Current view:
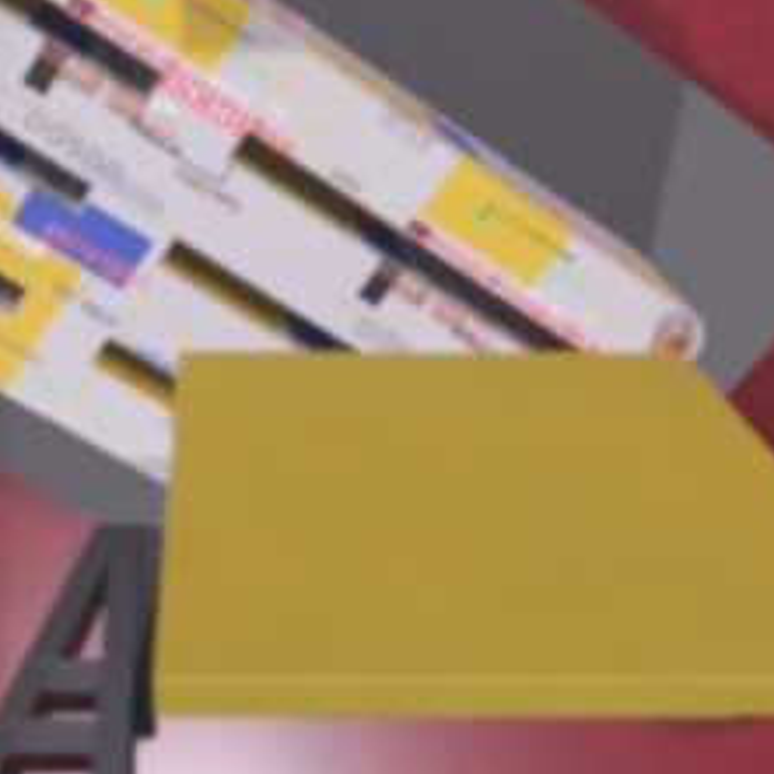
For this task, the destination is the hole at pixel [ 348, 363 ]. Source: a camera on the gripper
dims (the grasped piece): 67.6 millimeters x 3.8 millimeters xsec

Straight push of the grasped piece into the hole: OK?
Not yet. Twist the grasped piece 33° clockwise, as seen from its back end. Move the grasped piece 11.2 mm left and 9.9 mm away from the camera. Then guide it straight in.
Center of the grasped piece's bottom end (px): (430, 364)
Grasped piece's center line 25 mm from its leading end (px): (462, 445)
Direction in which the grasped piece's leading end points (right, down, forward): [-0.02, -0.41, 0.91]
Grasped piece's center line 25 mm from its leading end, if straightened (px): (465, 449)
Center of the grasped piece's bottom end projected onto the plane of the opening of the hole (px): (398, 285)
